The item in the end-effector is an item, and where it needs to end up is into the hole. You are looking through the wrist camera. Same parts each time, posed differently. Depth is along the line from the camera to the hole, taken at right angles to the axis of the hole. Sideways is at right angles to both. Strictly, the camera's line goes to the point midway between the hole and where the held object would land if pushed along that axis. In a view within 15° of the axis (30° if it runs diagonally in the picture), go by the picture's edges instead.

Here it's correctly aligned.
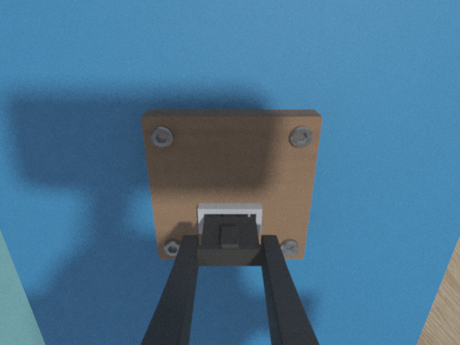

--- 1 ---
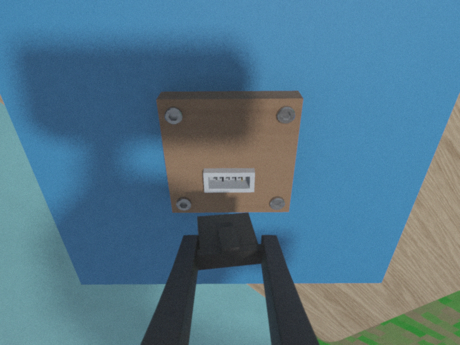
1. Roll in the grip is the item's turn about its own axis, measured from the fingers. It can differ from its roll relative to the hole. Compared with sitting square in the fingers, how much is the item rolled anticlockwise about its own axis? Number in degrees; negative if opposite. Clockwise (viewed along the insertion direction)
-1
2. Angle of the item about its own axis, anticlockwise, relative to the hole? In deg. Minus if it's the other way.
-2
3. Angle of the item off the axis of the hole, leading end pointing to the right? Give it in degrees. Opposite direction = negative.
-8
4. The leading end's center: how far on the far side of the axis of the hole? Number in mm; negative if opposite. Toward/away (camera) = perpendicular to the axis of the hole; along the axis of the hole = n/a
-4
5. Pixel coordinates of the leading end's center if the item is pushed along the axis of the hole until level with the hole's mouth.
(224, 173)

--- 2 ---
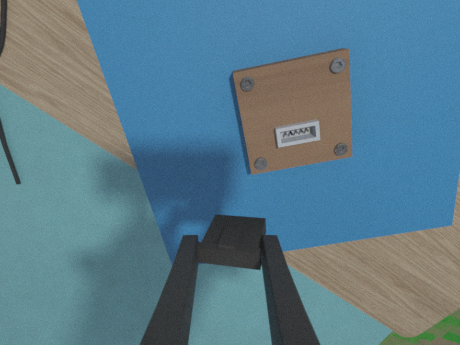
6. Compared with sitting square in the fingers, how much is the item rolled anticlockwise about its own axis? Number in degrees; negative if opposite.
5
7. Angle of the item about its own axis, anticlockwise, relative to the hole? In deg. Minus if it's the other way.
-6
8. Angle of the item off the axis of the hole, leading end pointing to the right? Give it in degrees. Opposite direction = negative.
15
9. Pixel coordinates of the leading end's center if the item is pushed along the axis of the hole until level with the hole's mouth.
(236, 155)

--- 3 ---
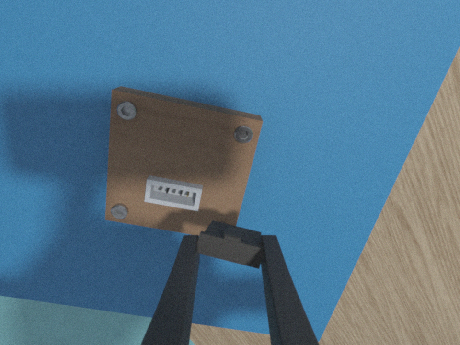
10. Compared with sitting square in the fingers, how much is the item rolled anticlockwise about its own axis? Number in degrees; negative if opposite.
-12
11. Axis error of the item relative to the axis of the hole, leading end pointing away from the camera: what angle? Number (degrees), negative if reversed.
18
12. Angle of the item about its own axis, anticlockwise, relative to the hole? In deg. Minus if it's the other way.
1
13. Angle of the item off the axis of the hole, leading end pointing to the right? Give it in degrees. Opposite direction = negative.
10
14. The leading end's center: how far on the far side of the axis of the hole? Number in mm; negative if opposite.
0
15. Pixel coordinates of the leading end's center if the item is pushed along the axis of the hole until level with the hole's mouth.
(234, 205)

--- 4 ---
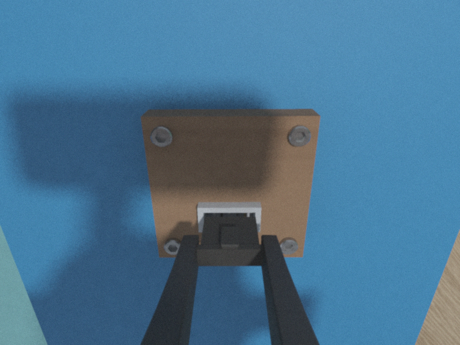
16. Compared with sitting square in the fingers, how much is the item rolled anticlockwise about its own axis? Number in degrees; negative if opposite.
0
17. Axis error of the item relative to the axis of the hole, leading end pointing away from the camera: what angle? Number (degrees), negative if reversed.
0
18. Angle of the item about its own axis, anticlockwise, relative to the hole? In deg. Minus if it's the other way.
0
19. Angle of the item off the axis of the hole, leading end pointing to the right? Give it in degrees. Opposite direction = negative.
0
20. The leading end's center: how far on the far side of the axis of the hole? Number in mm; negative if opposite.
0
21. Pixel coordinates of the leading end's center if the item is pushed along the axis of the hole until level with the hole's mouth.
(230, 220)

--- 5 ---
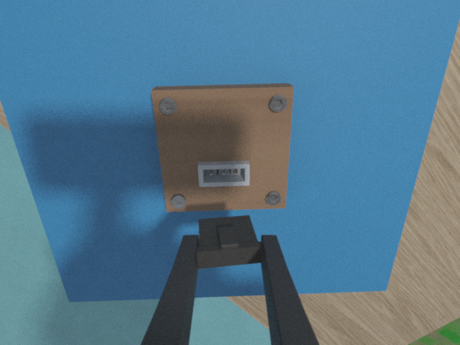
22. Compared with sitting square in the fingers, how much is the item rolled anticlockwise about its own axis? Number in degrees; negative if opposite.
1
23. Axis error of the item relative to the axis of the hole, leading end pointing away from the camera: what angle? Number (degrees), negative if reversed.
0
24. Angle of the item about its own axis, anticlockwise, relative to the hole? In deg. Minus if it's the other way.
0
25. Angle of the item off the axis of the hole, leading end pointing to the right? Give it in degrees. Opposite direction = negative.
-5
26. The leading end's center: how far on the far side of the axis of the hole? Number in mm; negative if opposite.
4
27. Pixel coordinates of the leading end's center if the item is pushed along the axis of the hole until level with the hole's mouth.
(223, 183)

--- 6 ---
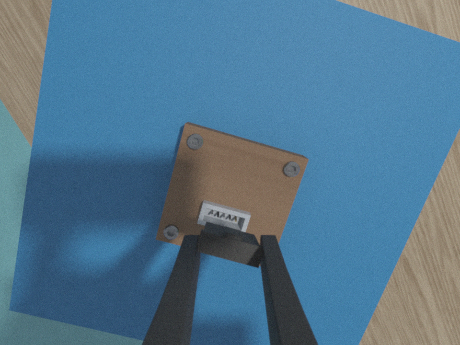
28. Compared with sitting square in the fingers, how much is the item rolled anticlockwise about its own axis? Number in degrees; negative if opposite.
-16
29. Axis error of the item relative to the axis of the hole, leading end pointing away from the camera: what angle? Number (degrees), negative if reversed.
13
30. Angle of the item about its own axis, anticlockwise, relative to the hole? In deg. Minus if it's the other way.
0
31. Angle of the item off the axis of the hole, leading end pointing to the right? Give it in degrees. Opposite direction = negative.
-1
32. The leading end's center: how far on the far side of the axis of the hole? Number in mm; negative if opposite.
-5
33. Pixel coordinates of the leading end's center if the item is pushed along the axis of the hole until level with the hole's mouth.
(227, 207)

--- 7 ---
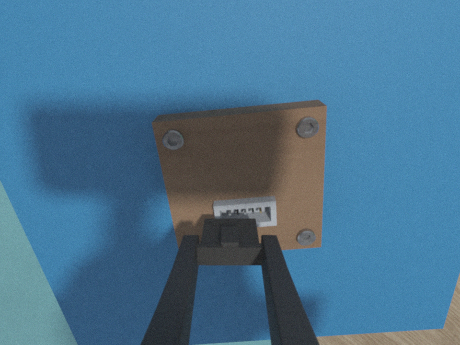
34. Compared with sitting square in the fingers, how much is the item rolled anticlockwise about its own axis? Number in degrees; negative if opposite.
0
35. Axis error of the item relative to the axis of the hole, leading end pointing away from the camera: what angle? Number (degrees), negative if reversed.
4
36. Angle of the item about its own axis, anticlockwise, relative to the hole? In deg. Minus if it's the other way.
-6
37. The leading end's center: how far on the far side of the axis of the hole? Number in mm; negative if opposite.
1
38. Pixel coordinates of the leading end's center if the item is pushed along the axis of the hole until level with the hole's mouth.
(230, 218)
